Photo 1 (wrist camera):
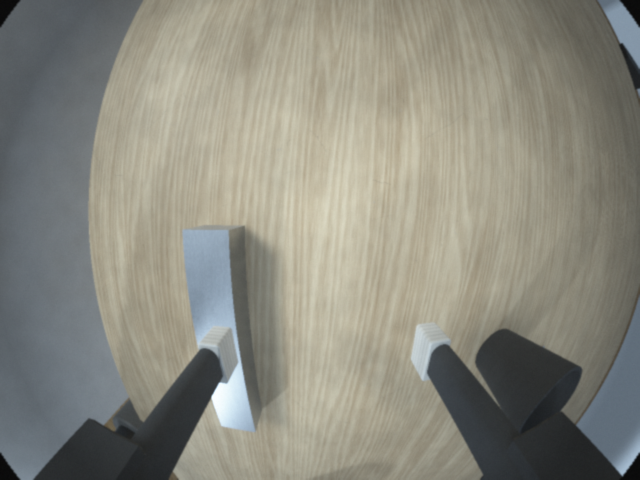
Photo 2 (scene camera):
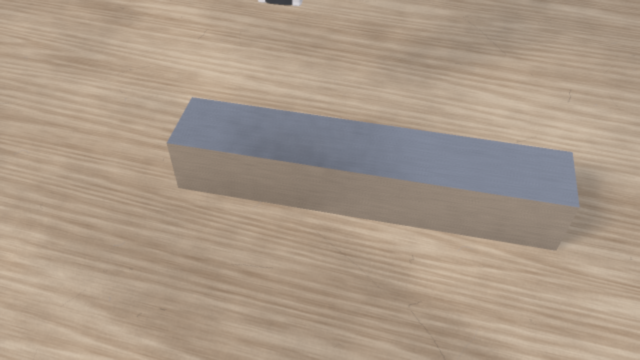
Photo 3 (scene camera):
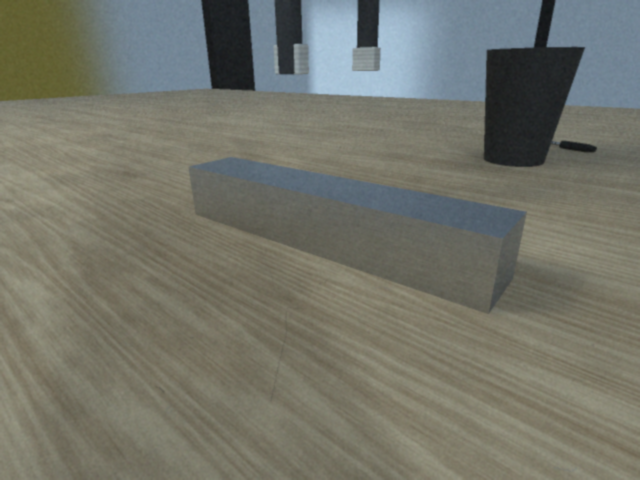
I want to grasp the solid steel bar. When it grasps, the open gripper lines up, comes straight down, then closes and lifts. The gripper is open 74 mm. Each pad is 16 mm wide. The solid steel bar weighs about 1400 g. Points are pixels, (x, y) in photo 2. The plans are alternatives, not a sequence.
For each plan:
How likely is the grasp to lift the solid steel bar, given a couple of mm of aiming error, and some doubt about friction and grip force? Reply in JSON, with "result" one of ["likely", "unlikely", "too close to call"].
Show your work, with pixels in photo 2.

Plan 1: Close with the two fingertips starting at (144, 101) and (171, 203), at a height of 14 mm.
Way in: clear.
The fingers overlap it by 16 mm from their tips.
They only catch its edge, so the first finger pushes it aside.
Answer: {"result": "unlikely"}

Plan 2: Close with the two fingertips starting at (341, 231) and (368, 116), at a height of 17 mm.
Way in: clear.
The fingers overlap it by 14 mm from their tips.
Width at the pads: 32 mm
Once gripped, the pads press on it head-on.
Weight: about 1400 g
Center of mass: (366, 170), 5 mm horizontally from the middle of where it's gripped
The pads can hold that.
Answer: {"result": "likely"}

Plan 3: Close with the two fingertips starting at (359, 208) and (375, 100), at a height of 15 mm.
Way in: clear.
The fingers overlap it by 15 mm from their tips.
Width at the pads: 32 mm
Once gripped, the pads press on it head-on.
Weight: about 1400 g
Center of mass: (366, 170), 1 mm horizontally from the middle of where it's gripped
The pads can hold that.
Answer: {"result": "likely"}

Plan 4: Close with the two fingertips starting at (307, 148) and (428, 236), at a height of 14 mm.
Way in: a finger hits the solid steel bar at (281, 124).
Answer: {"result": "unlikely"}

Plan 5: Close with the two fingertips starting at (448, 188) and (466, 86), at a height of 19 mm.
Way in: a finger hits the solid steel bar at (472, 189).
Answer: {"result": "unlikely"}
